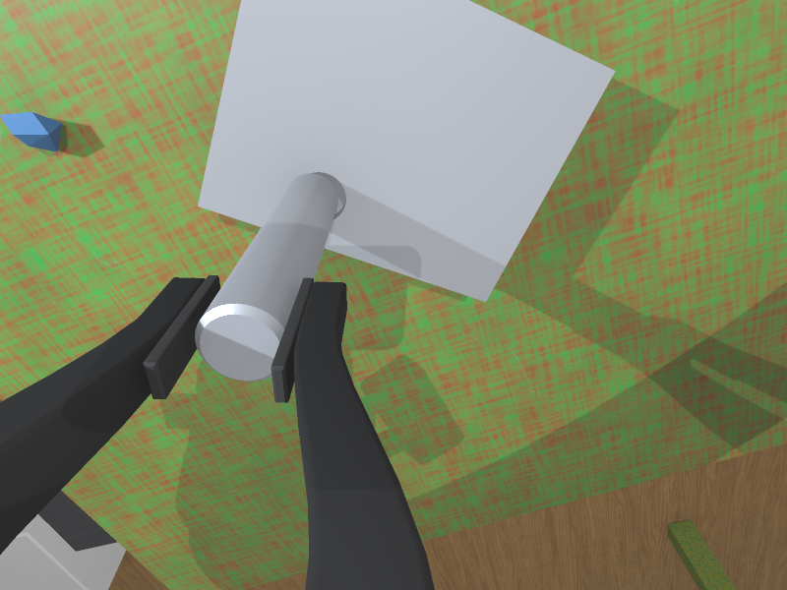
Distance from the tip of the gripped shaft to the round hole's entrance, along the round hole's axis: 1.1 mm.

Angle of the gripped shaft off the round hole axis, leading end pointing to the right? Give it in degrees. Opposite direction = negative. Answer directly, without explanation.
3
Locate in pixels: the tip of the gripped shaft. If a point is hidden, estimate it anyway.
[312, 197]
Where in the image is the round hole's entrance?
[320, 198]
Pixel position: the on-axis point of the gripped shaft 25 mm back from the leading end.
[300, 223]
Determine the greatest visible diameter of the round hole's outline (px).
53
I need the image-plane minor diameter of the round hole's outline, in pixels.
49
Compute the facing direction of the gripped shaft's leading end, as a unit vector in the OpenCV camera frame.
[0.01, -0.49, 0.87]
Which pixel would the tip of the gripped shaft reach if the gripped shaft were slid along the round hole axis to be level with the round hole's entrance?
[313, 196]
